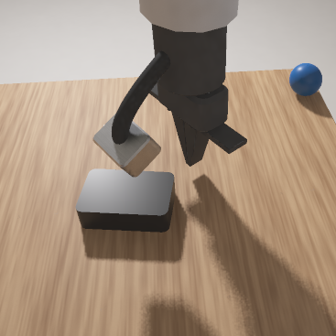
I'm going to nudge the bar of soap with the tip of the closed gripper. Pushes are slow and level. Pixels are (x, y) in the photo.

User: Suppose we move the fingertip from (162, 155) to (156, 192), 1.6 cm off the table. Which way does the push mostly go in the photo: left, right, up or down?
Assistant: down

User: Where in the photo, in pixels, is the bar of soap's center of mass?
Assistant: (128, 199)

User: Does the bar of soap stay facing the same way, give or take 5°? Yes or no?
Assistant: No
